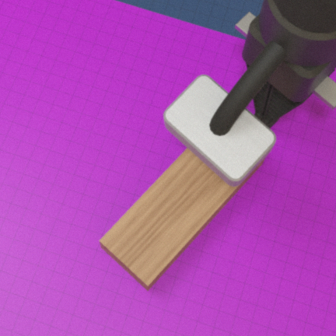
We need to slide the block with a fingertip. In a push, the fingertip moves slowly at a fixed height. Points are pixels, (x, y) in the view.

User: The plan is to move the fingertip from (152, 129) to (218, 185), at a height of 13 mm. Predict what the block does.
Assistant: It slides, and turns clockwise by about 30° (seen from above).
